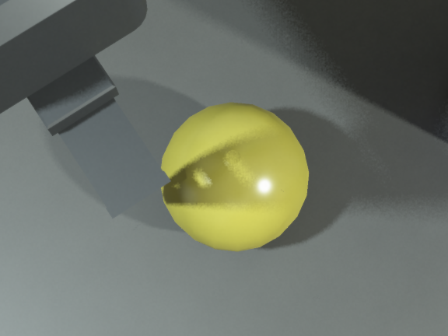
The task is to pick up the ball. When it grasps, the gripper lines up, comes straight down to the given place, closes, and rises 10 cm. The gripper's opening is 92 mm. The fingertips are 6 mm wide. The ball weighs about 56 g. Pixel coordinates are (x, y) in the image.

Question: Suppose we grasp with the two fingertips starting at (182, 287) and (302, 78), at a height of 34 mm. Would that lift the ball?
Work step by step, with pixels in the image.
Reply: Way in: clear.
The fingers overlap it by 22 mm from their tips.
Width at the pads: 53 mm
Once gripped, the pads press on it about 10° from head-on.
Weight: about 56 g
Center of mass: (234, 177), 5 mm horizontally from the middle of where it's gripped
The pads can hold that.
Answer: Yes
